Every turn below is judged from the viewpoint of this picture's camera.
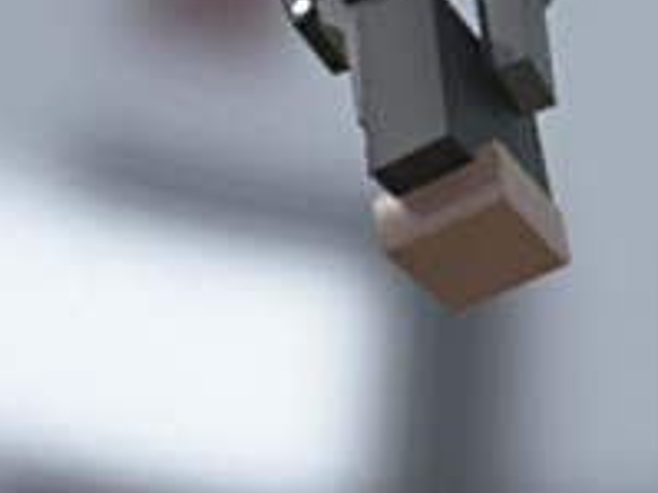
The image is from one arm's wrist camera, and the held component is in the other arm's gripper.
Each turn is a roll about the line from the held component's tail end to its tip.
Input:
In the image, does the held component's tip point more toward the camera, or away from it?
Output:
Toward

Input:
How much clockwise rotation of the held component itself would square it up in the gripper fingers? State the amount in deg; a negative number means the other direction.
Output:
7
